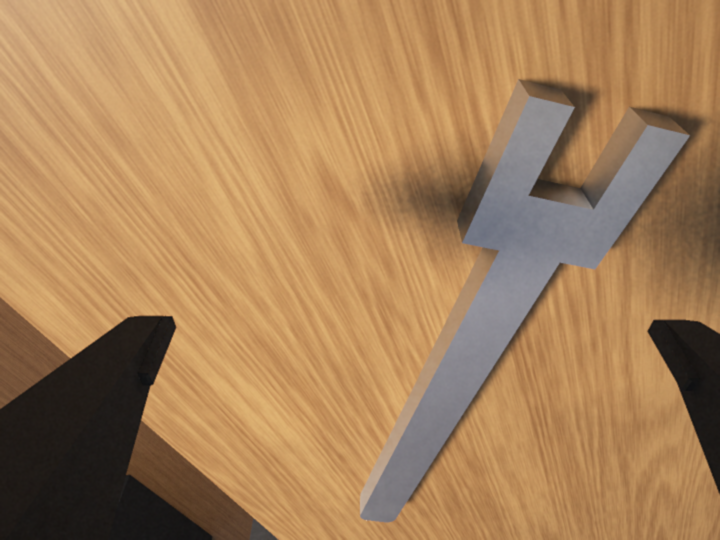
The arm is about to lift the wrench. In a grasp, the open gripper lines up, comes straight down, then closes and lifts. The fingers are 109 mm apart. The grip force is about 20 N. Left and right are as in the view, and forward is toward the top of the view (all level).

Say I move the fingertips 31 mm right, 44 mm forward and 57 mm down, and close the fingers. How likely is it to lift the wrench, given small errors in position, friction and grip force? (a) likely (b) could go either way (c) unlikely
c
